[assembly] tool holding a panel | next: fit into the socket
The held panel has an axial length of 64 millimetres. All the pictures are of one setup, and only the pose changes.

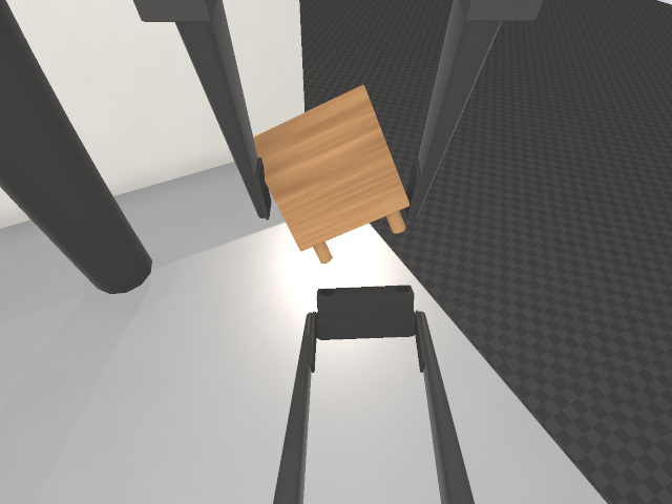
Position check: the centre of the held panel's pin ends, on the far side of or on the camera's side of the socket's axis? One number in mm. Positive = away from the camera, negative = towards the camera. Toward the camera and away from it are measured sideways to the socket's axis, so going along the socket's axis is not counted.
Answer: -0.4

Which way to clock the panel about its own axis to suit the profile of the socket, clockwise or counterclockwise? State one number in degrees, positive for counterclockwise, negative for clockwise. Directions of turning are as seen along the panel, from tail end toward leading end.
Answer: 0
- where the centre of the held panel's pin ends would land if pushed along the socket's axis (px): x=364, y=291

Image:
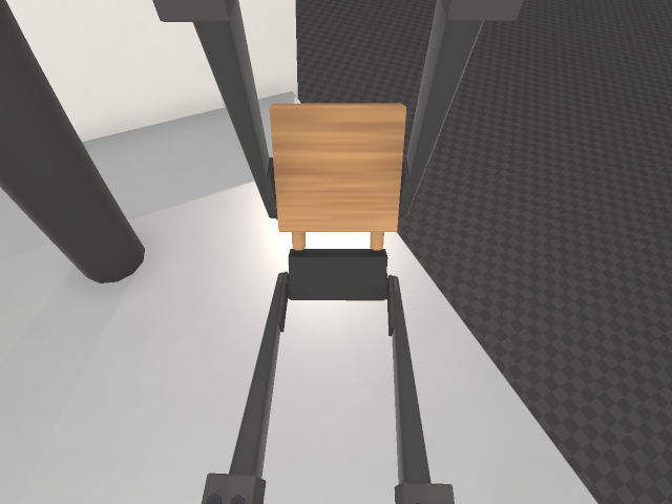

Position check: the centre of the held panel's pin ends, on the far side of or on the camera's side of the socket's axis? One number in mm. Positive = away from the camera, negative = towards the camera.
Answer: 0.0

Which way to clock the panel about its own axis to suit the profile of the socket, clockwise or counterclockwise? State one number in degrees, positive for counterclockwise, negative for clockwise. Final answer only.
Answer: 0

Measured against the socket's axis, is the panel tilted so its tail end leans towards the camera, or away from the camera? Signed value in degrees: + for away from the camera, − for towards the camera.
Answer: 0
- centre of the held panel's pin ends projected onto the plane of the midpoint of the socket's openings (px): x=337, y=252

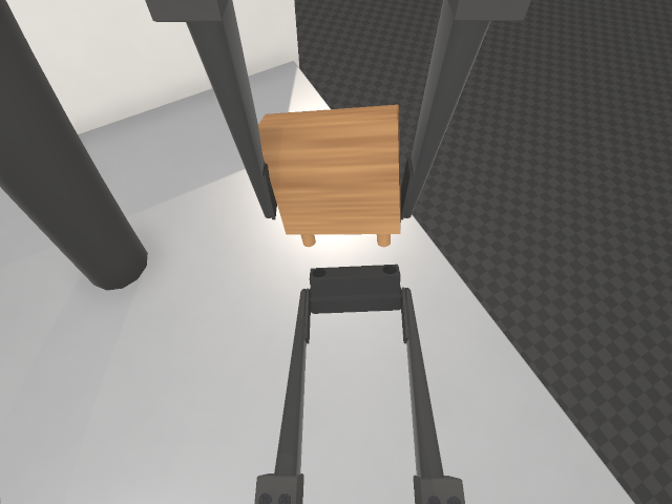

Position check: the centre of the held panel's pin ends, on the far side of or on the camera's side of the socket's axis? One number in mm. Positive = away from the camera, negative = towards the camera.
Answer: -3.0

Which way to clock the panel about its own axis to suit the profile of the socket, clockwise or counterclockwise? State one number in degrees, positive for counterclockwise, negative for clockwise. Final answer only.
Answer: 9

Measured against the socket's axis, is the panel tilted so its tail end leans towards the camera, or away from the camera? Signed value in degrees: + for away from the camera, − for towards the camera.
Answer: -9
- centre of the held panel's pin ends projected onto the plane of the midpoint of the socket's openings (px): x=347, y=275

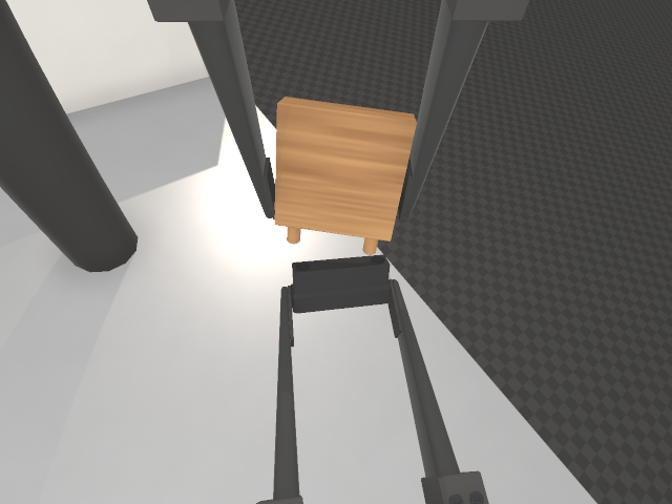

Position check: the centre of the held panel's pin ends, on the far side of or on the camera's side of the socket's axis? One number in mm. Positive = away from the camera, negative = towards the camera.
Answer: 2.8

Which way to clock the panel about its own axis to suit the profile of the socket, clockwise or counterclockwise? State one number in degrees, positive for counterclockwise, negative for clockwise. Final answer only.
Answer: 16

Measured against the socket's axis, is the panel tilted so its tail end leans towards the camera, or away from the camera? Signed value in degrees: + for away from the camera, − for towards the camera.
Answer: -3
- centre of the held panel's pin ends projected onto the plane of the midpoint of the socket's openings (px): x=331, y=260

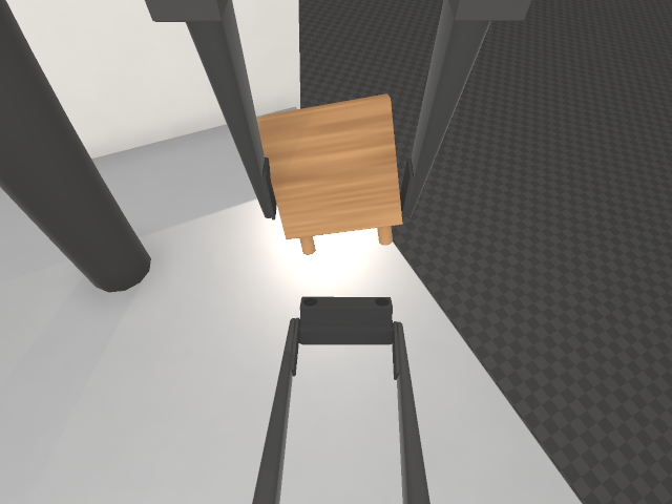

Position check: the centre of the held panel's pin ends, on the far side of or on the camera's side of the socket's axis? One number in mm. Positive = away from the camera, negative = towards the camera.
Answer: 0.0

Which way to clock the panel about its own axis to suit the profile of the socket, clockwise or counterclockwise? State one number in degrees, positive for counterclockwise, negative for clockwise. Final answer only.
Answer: 3

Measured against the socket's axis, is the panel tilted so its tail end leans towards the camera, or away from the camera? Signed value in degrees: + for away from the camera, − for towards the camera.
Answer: -1
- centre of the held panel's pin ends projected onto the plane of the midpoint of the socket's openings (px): x=346, y=301

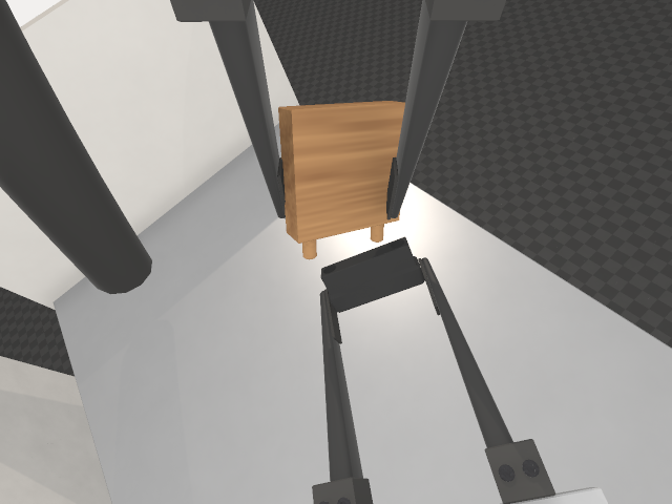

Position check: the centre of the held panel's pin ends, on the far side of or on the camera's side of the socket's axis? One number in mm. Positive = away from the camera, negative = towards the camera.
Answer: -7.1

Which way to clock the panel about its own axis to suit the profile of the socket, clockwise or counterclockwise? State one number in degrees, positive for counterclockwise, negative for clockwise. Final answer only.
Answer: -30
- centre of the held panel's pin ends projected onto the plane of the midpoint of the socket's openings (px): x=354, y=268

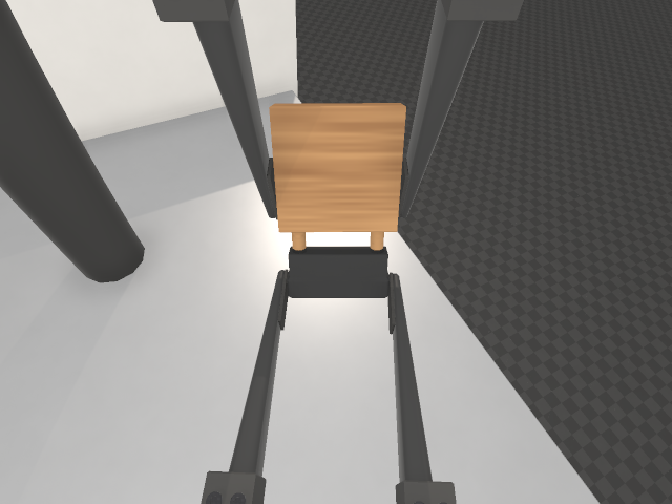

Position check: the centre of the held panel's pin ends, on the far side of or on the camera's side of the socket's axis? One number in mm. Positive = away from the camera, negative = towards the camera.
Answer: 0.3

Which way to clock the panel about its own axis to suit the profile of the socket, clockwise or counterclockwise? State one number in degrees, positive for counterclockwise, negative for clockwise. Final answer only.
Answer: 0

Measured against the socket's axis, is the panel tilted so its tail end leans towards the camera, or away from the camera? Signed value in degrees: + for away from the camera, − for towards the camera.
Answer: 0
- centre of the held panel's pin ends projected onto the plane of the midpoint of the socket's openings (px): x=337, y=250

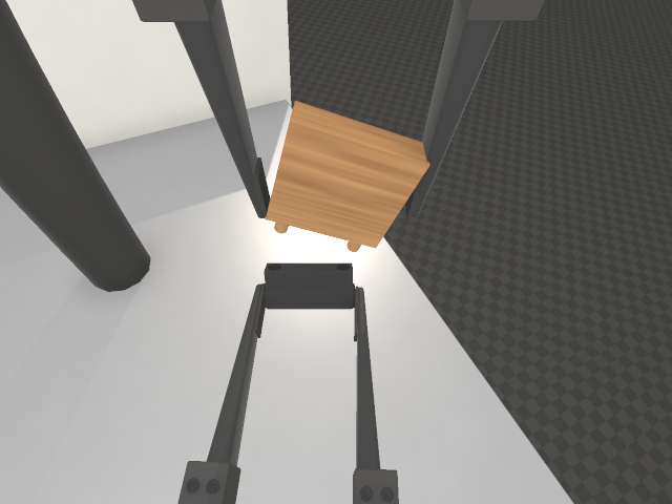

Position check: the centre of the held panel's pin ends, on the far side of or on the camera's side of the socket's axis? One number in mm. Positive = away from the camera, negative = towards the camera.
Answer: -8.4

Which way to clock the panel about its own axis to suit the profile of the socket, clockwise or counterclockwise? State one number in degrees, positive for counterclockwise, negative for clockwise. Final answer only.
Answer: 0

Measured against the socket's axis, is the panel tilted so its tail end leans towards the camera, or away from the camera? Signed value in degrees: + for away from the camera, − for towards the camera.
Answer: -27
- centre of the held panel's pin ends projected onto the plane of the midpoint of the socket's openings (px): x=318, y=274
